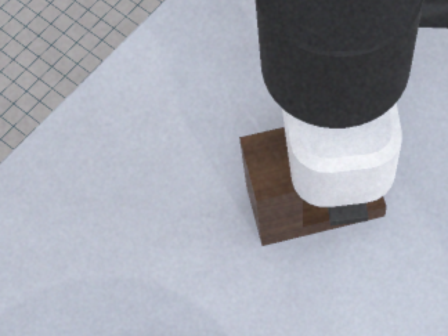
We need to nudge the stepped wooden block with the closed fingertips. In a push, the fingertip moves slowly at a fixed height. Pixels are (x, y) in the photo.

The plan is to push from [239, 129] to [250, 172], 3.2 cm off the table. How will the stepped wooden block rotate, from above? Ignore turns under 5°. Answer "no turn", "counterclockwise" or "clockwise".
counterclockwise
